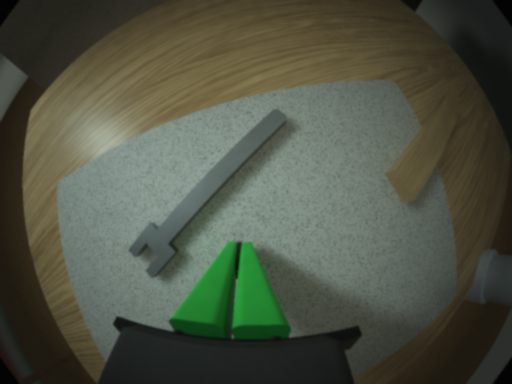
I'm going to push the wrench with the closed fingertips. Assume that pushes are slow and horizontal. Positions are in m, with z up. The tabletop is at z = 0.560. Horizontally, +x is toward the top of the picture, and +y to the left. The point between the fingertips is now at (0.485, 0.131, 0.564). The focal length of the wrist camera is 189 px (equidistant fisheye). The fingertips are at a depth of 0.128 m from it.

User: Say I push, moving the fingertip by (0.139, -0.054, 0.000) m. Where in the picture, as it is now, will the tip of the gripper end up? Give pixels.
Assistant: (302, 86)

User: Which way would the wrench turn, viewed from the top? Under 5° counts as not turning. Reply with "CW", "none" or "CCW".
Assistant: none
